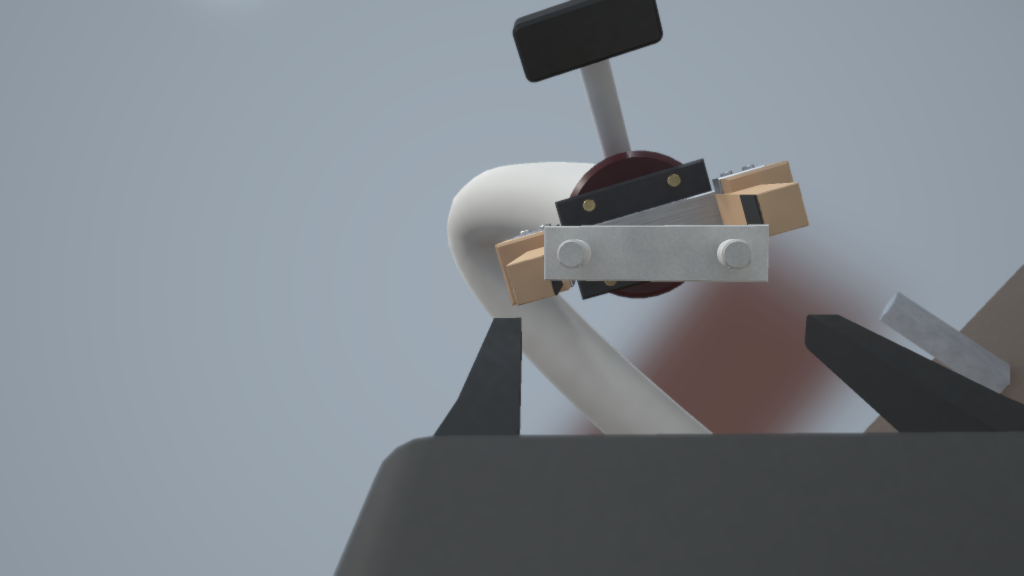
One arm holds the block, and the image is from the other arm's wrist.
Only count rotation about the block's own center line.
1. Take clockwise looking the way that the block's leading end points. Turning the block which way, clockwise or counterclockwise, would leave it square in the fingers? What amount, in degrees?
Clockwise, 15.9°

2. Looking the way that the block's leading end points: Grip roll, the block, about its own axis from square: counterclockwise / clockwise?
Counterclockwise

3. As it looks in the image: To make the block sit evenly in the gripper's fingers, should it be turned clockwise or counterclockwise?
Counterclockwise

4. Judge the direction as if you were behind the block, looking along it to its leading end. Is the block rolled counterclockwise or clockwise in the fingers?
Counterclockwise
